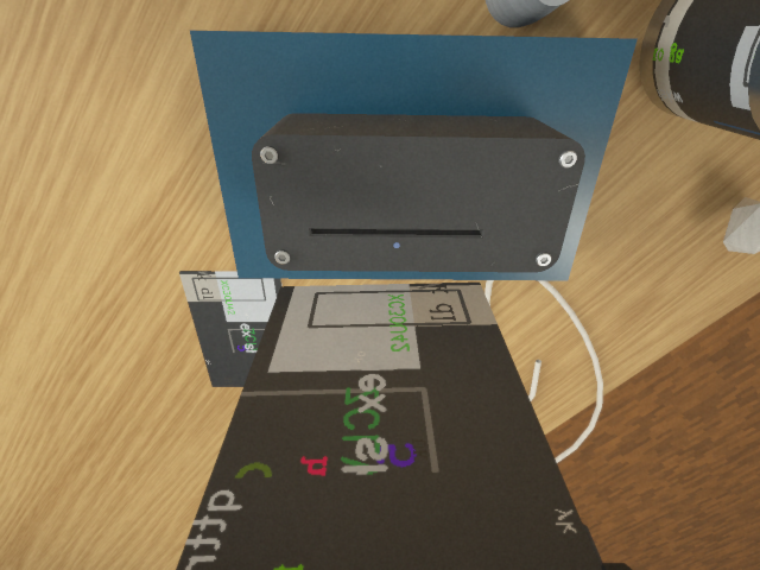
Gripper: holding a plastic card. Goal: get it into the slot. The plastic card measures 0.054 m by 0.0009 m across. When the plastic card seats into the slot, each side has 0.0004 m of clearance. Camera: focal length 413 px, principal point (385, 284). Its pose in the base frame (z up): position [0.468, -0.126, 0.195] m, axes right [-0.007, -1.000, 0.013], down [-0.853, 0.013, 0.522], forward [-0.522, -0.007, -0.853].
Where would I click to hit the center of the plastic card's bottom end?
(380, 285)

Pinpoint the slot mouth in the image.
(397, 232)

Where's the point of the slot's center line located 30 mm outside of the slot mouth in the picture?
(401, 281)

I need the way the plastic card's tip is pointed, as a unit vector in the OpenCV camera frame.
[-0.02, -0.52, 0.85]

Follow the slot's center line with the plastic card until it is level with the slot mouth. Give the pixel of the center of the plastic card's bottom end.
(380, 244)

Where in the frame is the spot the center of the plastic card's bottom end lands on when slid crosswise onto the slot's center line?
(400, 272)

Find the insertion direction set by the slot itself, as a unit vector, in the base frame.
[0.00, 0.00, -1.00]

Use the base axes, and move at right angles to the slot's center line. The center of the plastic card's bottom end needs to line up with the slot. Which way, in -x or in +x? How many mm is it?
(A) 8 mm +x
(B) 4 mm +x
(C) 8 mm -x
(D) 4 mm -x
B

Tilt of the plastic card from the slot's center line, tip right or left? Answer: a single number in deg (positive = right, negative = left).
-1

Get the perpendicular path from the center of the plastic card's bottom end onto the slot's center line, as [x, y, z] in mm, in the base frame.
[3.9, -5.5, 0.0]

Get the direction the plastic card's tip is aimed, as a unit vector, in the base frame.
[0.00, 0.01, -1.00]

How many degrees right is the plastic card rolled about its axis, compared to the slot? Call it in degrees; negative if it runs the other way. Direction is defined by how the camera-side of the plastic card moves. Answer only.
-2

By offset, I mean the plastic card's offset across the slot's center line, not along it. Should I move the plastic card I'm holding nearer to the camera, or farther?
I should move it nearer.

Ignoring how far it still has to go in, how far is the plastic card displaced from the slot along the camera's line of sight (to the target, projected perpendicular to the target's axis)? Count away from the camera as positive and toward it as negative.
+4 mm

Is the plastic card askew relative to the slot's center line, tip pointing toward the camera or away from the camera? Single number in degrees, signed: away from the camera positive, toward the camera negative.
0
